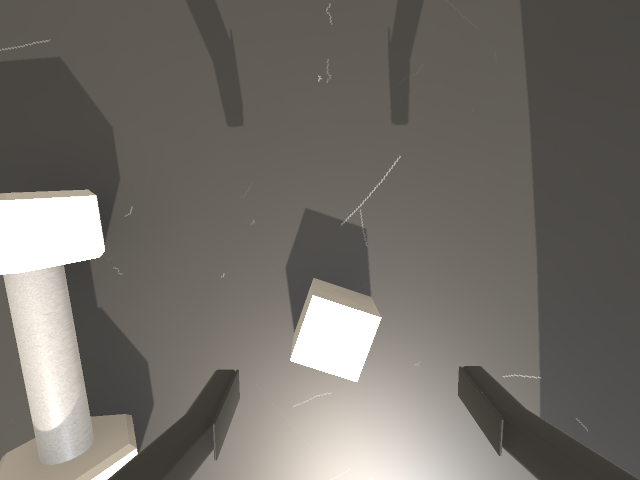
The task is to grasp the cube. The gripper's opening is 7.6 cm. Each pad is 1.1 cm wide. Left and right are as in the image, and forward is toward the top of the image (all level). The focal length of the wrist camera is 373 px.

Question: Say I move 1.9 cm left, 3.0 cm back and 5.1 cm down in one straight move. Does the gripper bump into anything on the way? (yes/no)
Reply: no
